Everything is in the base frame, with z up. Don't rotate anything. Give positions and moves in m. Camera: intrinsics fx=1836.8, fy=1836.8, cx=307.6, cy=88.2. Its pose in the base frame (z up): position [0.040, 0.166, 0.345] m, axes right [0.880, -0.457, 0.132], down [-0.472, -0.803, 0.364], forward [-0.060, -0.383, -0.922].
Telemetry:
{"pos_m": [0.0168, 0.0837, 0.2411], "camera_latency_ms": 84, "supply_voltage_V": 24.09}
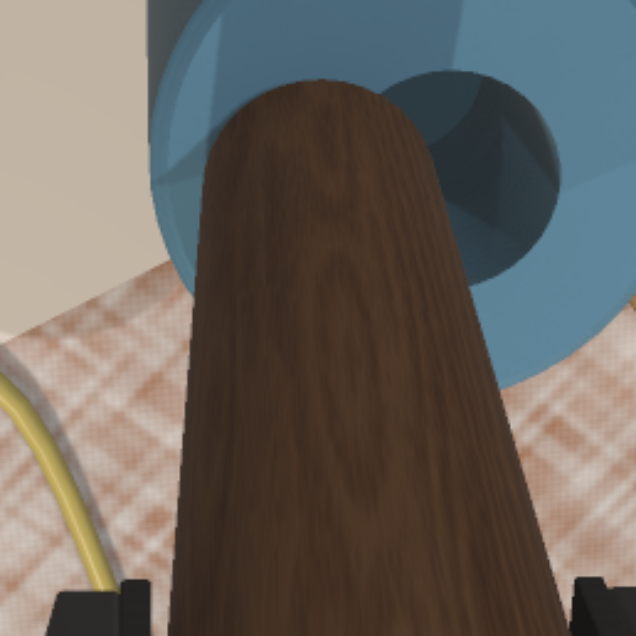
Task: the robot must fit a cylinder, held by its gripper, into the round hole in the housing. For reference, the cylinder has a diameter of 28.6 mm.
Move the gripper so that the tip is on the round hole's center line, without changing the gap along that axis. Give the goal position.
[0.0308, 0.0760, 0.2419]
